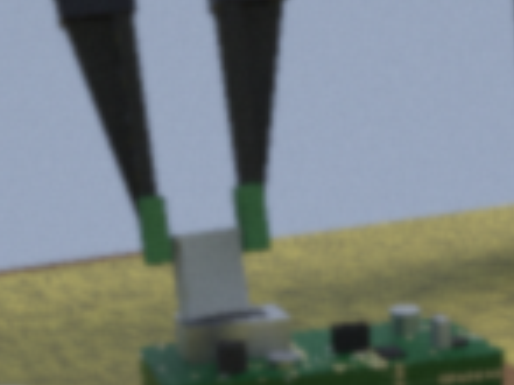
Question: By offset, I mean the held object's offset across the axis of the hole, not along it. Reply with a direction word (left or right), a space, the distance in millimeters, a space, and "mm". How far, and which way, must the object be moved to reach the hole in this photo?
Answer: right 3.8 mm
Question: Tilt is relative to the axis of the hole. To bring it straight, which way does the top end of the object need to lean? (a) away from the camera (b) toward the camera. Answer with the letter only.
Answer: b
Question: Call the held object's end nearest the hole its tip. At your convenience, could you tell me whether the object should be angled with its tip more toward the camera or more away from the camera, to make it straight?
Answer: Away
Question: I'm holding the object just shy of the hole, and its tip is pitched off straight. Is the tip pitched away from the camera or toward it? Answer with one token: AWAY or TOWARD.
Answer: TOWARD
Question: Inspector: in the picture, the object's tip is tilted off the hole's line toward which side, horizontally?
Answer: Right
